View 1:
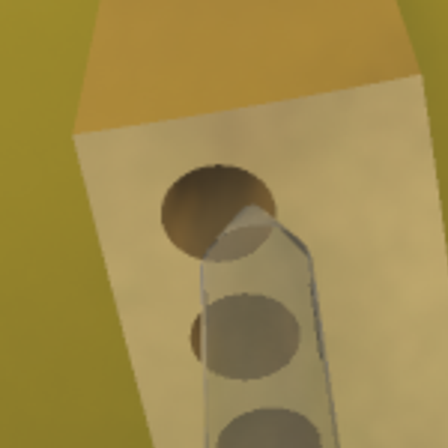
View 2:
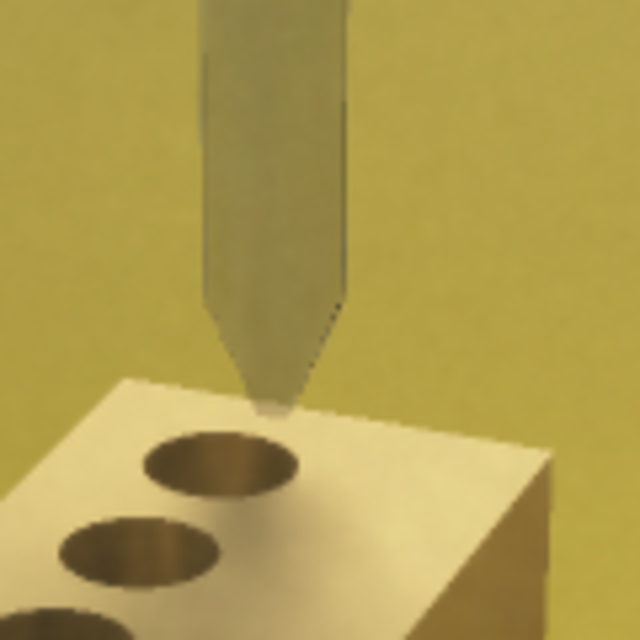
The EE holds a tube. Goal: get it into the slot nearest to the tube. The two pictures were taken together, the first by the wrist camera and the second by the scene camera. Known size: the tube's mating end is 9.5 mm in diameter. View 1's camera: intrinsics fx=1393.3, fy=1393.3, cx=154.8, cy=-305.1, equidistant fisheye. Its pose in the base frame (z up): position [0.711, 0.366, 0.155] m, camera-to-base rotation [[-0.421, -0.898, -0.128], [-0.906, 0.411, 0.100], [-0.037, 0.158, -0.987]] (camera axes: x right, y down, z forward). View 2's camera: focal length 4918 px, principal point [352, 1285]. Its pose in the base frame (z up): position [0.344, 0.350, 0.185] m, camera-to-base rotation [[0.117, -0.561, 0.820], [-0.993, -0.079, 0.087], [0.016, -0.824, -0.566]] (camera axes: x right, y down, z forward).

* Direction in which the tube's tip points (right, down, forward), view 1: [0.01, -0.21, 0.98]
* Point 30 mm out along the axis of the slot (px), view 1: [219, 413]
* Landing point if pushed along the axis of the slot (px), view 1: [250, 194]
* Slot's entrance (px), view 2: [220, 464]
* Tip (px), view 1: [251, 216]
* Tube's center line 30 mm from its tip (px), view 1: [271, 439]
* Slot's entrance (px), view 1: [218, 214]
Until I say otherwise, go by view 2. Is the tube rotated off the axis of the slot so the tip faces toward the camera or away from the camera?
Away
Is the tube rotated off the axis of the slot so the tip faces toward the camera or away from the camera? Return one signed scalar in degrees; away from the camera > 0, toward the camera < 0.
3
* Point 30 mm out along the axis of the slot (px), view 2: [221, 39]
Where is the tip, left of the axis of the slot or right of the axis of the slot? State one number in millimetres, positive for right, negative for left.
3.6
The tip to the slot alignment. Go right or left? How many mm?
Left, 3.6 mm
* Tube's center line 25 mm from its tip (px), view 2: [274, 63]
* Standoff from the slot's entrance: 3.9 mm
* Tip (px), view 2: [274, 410]
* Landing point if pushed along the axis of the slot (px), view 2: [273, 463]
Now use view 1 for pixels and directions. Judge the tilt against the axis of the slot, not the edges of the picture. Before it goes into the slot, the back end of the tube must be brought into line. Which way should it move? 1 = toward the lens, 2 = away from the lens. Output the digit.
1
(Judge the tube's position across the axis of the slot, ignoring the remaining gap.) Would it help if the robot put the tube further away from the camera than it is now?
Yes
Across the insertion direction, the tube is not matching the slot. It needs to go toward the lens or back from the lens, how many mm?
Back from the lens, 2.0 mm.
